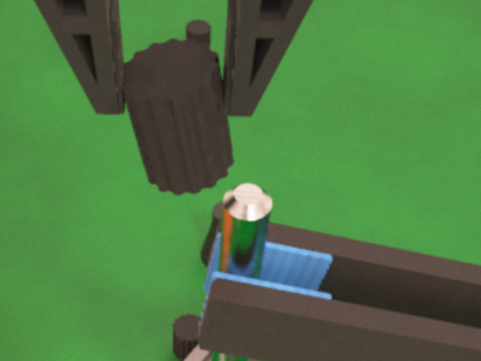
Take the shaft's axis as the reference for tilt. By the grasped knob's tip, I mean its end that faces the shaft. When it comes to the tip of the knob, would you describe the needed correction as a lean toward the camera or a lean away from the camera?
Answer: Away
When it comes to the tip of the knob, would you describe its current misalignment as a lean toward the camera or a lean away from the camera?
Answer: Toward
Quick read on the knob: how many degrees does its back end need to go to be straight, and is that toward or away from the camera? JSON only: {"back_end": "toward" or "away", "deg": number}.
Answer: {"back_end": "toward", "deg": 2}
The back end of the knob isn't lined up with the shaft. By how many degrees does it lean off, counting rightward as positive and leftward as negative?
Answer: -11°
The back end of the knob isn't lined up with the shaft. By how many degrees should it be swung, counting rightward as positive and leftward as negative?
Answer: +11°
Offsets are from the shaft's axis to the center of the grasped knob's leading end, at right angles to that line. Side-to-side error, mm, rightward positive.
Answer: -11.1 mm
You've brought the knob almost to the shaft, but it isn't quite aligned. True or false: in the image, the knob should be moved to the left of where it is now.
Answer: False
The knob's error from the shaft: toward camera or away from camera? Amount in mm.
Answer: Away from camera, 4.7 mm.
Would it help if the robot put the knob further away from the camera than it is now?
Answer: No
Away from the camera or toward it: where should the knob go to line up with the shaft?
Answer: Toward it
